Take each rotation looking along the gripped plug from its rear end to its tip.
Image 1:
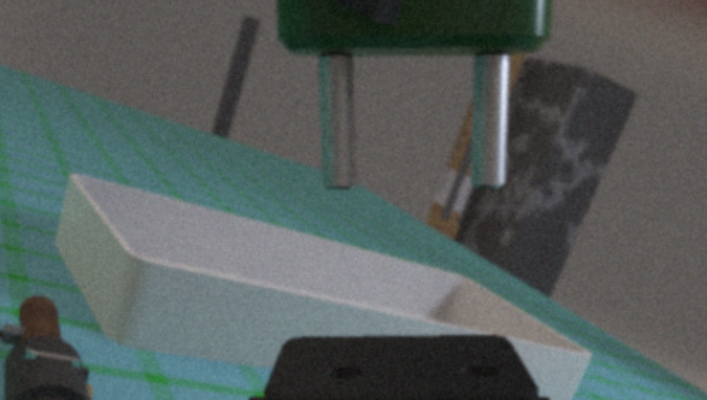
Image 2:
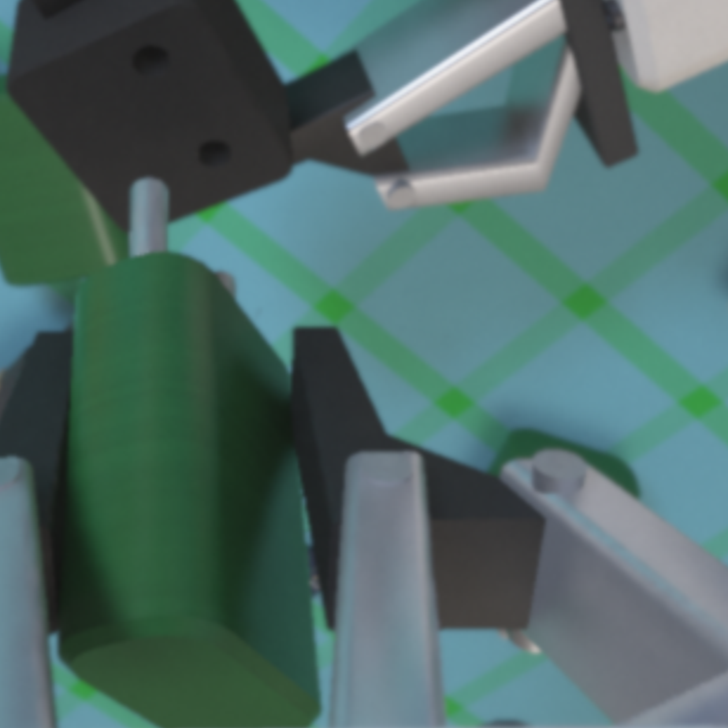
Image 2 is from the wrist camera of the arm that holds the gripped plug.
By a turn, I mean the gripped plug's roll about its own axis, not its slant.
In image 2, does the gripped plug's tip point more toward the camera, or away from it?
Away

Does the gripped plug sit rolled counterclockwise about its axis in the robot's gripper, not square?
Yes

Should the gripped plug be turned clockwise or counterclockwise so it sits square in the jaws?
Clockwise
